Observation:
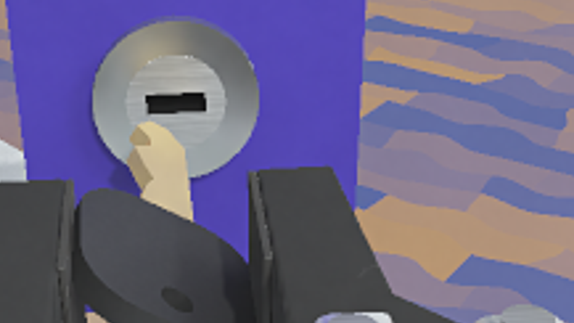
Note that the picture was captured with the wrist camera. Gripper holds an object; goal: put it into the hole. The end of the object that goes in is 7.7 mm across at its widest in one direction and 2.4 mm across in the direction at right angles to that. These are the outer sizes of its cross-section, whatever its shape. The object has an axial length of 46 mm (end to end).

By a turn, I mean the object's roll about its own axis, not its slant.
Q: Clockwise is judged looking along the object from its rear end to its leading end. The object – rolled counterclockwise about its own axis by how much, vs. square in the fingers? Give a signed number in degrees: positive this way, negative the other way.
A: -31.4

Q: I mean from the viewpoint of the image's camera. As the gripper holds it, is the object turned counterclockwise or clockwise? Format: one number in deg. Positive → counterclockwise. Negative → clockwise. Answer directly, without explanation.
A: -31.4

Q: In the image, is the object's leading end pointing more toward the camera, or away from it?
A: away

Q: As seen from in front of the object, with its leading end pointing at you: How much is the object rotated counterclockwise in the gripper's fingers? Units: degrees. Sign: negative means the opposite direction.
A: +31.4

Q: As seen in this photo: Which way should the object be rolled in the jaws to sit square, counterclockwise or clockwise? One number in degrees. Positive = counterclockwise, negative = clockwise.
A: +31.4
